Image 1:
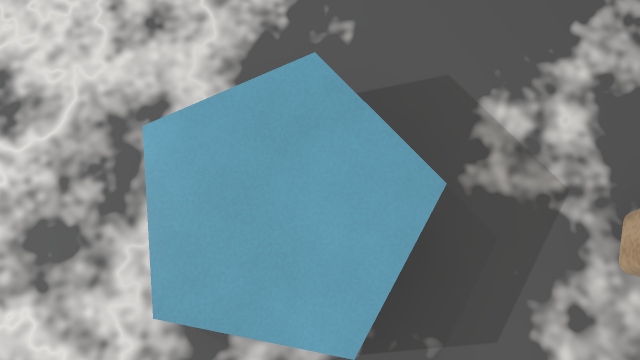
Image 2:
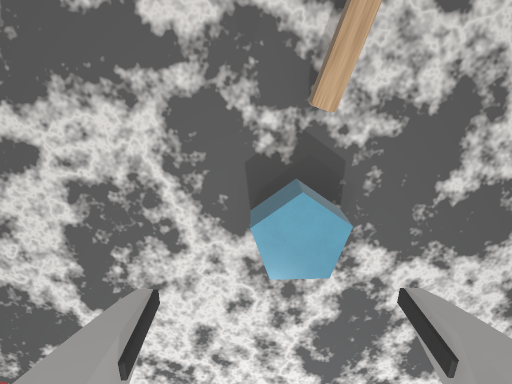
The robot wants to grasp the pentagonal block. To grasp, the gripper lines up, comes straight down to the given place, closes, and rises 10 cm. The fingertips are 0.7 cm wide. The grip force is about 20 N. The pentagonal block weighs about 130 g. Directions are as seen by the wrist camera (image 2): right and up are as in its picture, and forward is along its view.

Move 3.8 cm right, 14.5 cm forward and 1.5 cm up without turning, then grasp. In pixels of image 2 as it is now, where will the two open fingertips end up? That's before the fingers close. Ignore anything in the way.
(258, 220) and (362, 220)

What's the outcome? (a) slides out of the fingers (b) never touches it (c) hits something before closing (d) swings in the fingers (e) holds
c

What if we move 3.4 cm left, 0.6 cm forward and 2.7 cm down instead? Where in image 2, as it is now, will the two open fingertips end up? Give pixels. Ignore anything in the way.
(78, 361) and (305, 359)

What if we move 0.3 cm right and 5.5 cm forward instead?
(197, 261) and (357, 261)

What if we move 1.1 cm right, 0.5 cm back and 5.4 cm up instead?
(185, 149) and (435, 149)

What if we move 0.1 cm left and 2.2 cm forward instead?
(173, 278) and (372, 278)

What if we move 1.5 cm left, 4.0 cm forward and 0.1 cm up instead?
(155, 266) and (331, 266)

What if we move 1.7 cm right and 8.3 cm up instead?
(206, 71) and (444, 72)

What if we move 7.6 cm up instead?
(159, 91) and (397, 92)
